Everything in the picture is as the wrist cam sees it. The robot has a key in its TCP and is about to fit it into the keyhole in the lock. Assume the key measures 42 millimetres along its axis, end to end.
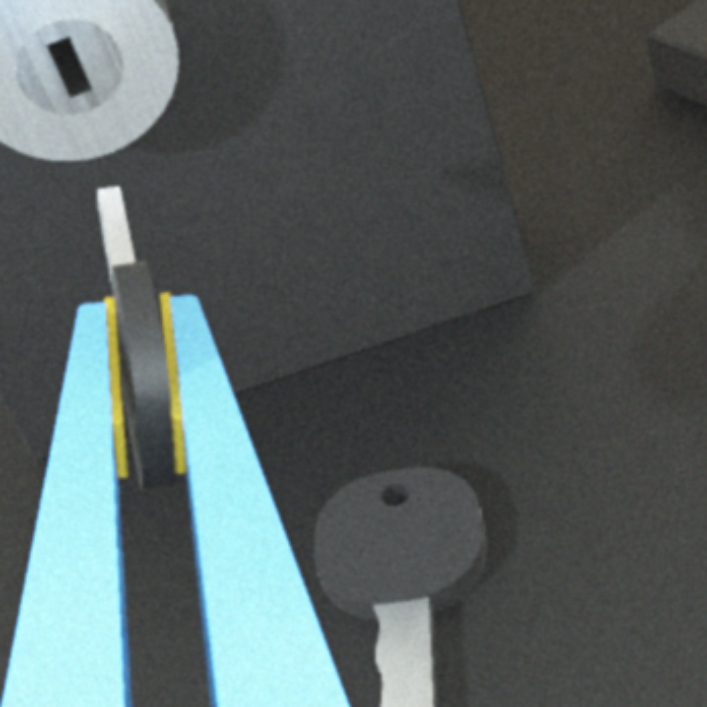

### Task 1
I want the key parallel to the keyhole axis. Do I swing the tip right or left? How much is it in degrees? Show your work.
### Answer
Tip at (108, 198)
30 mm back along its center line: (141, 365)
If it were straight, that would be at (131, 352)
The difference has a component of 8.3 px right
At about 9.4 px/mm, that's 8.3 / 9.4 = 0.9 mm
Its tail end leans asin(0.9 / 30) = 2° that way, so its tip points left
Answer: Right, 2°

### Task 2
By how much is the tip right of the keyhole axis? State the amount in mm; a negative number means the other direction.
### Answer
+2.5

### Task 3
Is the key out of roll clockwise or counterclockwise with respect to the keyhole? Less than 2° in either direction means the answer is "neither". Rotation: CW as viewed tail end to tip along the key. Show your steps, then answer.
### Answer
Across its tip, its midline runs from (97, 200) to (118, 197)
Matched to the keyhole, that would run from (98, 202) to (117, 195)
So it's rolled about 16° clockwise
Answer: Clockwise

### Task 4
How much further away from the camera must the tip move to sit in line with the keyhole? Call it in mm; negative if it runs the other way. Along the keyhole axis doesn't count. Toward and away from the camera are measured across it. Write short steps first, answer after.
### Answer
Tip at (108, 198), keyhole at (69, 67)
Gap along the axis ≈ 16.0 mm
Pushed straight in, it lands at (98, 131)
Its miss has a component of 67.5 px farther from the camera
Scale that way ≈ 6.82 px/mm
Offset = 67.5 / 6.82 = 9.9 mm
Answer: -9.9

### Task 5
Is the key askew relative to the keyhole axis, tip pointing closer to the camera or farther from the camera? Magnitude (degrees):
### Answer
Closer, 4°

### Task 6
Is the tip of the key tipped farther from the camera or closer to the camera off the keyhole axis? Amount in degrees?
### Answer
Closer, 4°
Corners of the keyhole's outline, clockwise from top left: (45, 44), (69, 36), (92, 89), (69, 98)
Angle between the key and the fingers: 6°
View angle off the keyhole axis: 28°
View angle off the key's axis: 37°
